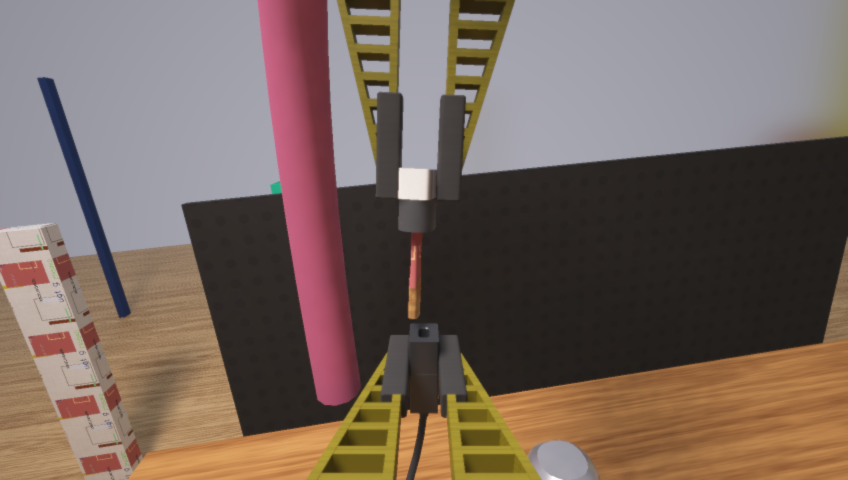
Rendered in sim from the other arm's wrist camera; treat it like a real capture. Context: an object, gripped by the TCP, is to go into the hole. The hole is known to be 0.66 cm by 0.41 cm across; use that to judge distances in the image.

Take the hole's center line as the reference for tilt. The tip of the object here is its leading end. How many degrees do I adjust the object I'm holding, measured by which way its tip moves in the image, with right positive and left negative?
2°

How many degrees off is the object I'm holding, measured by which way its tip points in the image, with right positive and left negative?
-2°

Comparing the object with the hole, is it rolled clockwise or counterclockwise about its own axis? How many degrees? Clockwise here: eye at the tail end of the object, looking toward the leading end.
Hard to tell from this view: probably between 24° clockwise and 4° counterclockwise. A closer look or another angle would help.

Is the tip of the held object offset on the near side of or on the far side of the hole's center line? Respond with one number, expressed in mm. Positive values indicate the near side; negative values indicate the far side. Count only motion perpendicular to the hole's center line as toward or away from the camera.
-4

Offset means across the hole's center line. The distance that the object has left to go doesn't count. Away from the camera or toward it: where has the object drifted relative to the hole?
Away from it

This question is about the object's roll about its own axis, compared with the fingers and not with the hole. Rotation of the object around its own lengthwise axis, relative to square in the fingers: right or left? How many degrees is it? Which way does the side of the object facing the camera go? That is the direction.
Unclear from this view: somewhere between 29° left and 1° left. A closer look or another angle would help.

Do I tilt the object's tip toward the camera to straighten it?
No.

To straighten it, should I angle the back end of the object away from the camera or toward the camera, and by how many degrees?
Toward the camera, 5 degrees

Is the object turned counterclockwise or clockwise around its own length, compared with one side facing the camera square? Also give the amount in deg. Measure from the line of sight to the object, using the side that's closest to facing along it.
Unclear from this view: somewhere between 28° clockwise and 0°. A closer look or another angle would help.
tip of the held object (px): (414, 316)
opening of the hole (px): (423, 332)
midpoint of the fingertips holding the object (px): (418, 198)
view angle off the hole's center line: 60°
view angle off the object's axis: 67°
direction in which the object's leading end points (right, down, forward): [-0.04, 0.98, 0.19]

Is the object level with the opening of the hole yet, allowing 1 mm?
no
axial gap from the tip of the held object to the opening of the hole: 5 mm
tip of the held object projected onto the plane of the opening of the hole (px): (414, 326)
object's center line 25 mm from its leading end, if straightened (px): (413, 253)
